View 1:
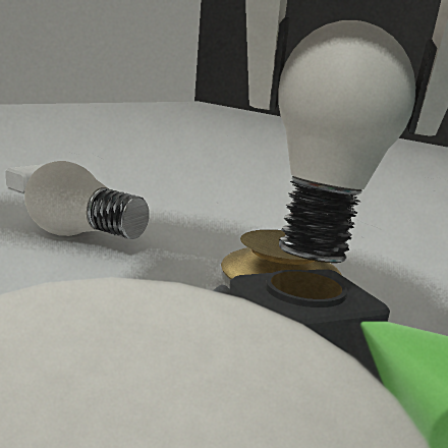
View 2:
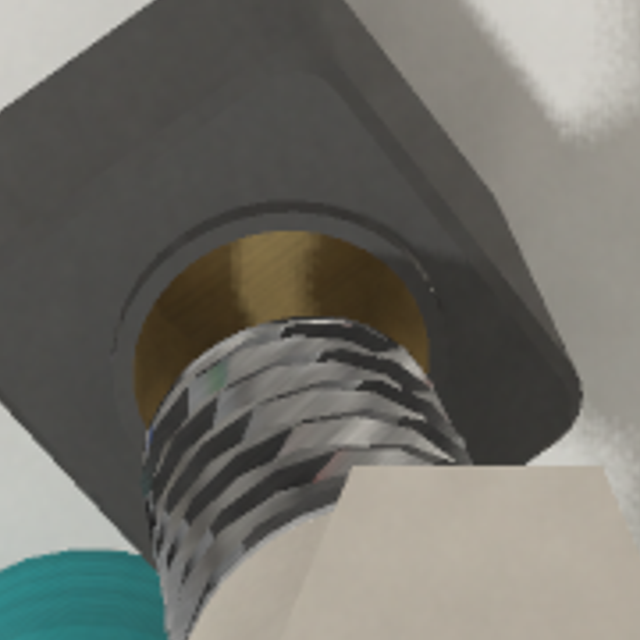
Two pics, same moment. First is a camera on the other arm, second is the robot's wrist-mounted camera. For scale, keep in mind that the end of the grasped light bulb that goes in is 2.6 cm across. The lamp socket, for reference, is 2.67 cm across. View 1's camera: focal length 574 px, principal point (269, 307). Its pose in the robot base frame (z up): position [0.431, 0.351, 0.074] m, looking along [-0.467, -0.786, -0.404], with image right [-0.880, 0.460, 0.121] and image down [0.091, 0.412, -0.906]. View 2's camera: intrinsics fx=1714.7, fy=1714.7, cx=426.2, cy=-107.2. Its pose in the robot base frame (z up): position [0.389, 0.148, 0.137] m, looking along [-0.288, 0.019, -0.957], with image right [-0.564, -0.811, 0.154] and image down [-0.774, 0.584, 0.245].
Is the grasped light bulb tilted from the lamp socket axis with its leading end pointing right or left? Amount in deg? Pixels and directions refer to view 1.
3° left
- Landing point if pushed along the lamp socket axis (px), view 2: (280, 369)
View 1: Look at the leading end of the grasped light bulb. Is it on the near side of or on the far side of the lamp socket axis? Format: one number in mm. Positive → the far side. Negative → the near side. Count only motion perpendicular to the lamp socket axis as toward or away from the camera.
-0.2
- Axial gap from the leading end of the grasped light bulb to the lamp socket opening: 12.3 mm
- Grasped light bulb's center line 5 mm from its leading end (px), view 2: (303, 480)
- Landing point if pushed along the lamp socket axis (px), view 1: (307, 284)
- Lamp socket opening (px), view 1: (306, 284)
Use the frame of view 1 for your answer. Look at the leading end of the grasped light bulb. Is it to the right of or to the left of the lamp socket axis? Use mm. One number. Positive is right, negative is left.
+0.2
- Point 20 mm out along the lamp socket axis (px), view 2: (301, 496)
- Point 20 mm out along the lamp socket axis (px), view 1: (314, 232)
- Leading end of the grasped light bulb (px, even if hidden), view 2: (291, 444)
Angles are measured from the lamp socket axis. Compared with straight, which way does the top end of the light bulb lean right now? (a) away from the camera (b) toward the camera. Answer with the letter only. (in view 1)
a
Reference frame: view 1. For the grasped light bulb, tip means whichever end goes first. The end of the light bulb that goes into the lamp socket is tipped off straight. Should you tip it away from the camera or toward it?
away
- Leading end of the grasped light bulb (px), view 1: (312, 253)
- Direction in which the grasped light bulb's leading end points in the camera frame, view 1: [-0.18, 0.94, 0.30]
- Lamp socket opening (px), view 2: (282, 367)
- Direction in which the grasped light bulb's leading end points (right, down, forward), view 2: [-0.27, -0.29, 0.92]
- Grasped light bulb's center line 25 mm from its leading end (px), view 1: (326, 184)
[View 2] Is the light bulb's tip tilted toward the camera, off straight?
Yes.
